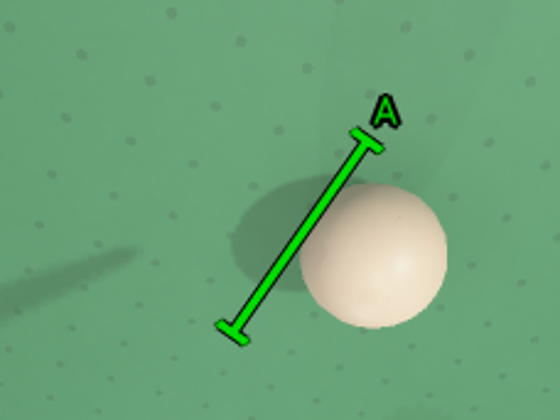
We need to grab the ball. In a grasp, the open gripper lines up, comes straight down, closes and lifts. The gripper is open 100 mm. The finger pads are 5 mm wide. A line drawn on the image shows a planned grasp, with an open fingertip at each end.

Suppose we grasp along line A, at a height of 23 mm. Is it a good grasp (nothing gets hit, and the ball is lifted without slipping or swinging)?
No
